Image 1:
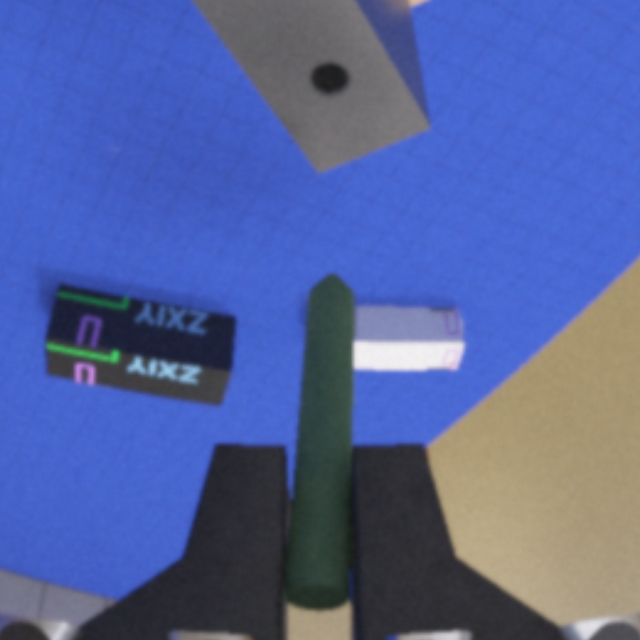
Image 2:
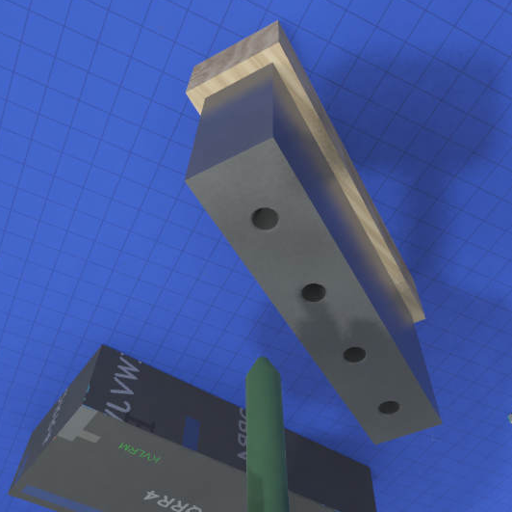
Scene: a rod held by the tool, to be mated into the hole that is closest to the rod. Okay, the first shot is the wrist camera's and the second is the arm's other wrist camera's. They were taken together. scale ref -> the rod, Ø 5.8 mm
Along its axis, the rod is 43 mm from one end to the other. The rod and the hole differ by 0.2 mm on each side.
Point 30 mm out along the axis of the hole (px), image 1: (331, 212)
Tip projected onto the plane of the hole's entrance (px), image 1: (329, 79)
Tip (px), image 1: (332, 278)

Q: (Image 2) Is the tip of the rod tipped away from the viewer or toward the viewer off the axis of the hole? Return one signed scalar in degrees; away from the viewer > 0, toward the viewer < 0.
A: -8

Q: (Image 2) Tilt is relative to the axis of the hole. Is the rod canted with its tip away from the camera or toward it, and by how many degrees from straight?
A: Tip toward the camera, 8°
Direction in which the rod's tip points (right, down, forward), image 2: [-0.04, -0.67, 0.74]
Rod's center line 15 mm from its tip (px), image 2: (265, 445)
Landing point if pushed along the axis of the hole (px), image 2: (265, 220)
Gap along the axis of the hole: 41.6 mm
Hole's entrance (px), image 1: (329, 79)
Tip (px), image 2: (262, 359)
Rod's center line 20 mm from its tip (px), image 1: (326, 403)

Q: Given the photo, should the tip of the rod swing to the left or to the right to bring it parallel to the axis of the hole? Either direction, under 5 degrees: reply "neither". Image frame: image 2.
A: neither

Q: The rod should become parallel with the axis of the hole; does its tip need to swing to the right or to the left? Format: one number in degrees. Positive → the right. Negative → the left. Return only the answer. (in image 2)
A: 3
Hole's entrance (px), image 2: (265, 220)

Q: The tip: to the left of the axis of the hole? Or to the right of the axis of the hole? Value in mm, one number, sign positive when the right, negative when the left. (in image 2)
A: 0.0

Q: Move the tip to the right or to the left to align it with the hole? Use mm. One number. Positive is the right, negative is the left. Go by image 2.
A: 0.0

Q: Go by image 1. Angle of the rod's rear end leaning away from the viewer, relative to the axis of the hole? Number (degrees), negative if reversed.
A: -8
